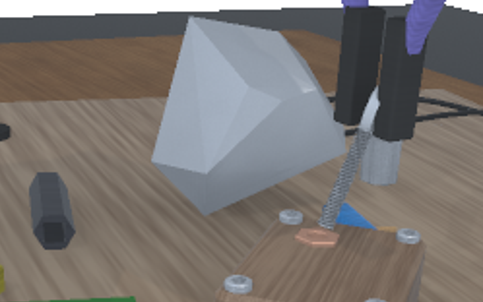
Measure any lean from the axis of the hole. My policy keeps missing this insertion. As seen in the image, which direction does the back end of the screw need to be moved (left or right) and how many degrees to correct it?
Left, 17 degrees
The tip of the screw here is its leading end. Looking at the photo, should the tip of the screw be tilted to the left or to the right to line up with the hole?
To the right.
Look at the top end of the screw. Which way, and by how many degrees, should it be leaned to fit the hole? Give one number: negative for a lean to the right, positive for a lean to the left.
+17°
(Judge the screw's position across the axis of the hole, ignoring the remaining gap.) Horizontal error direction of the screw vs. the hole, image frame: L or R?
R
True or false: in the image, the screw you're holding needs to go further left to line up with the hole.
True
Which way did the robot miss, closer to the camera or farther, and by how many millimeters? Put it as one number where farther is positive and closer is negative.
+5 mm
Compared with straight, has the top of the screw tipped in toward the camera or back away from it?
It has tipped 11 degrees back away from the camera.
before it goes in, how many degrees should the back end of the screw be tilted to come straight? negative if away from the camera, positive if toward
+11°
